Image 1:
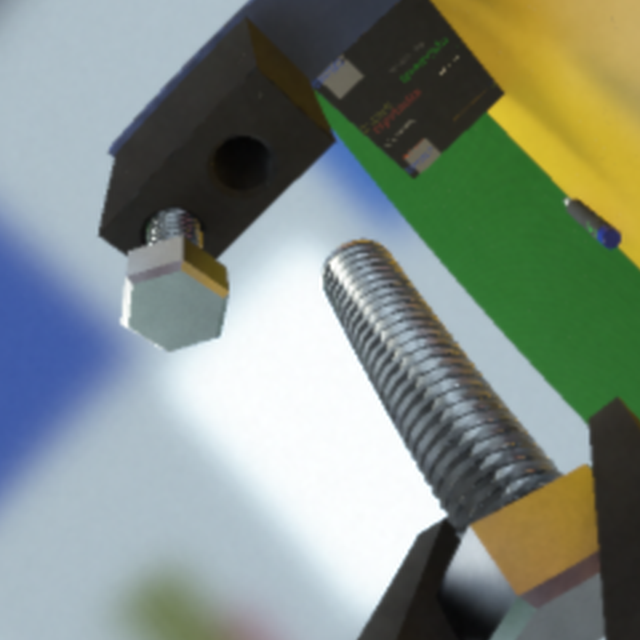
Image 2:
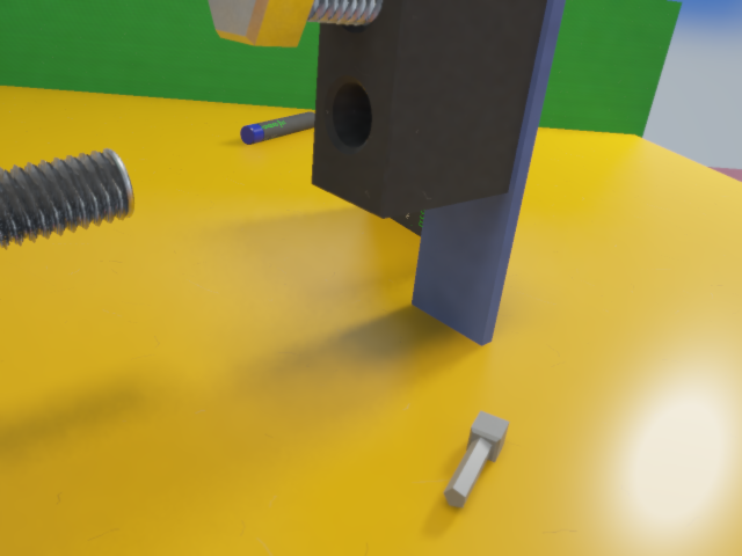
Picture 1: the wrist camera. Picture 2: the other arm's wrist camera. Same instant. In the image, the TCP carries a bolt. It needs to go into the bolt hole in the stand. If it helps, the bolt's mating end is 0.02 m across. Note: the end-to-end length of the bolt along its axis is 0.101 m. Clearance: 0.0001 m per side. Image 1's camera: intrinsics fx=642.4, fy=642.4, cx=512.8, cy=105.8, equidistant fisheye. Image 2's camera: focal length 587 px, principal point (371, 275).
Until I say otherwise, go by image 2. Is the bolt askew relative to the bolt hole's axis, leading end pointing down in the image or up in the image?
up
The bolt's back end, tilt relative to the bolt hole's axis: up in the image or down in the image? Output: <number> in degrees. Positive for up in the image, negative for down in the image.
-5.8
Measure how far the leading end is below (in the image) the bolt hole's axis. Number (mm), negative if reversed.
+13.5
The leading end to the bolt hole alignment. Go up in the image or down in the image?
up
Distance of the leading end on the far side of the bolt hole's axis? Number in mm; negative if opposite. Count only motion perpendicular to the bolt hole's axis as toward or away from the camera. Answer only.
+19.0
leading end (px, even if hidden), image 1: (357, 272)
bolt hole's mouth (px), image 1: (242, 166)
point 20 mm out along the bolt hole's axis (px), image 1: (247, 196)
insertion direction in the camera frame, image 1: [-0.43, -0.37, 0.82]
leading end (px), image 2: (120, 183)
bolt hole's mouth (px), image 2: (346, 115)
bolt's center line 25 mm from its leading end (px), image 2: (20, 205)
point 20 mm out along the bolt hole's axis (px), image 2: (293, 118)
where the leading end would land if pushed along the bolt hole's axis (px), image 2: (316, 160)
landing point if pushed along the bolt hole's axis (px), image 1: (310, 155)
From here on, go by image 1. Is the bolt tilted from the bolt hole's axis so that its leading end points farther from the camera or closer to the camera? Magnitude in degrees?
farther, 4.1°
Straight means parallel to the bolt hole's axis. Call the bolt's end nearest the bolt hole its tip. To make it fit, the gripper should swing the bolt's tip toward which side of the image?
Right
